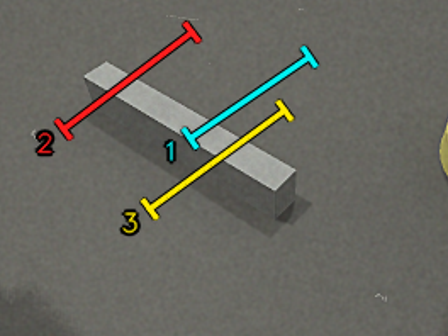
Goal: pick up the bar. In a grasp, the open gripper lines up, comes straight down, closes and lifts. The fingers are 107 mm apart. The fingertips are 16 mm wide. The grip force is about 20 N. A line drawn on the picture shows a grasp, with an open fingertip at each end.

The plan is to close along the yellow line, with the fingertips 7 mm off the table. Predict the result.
It's held firmly, and lifts cleanly.
